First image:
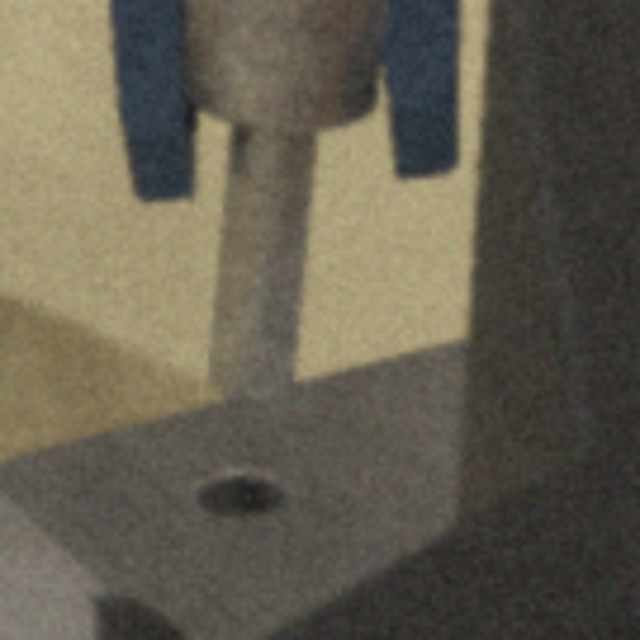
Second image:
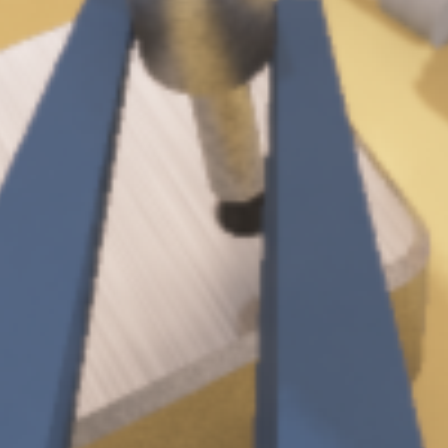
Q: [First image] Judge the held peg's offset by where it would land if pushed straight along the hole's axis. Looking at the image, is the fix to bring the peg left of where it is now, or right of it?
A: The fix is to bring it left.
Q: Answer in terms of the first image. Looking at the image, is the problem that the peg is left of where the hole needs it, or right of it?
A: It's right of it.
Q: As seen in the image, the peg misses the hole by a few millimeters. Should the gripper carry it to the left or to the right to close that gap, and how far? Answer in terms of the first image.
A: To the left, 0.7 mm
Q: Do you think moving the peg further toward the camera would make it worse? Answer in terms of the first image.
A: No
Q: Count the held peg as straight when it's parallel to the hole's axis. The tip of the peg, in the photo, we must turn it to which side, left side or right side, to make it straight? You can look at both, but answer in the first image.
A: right
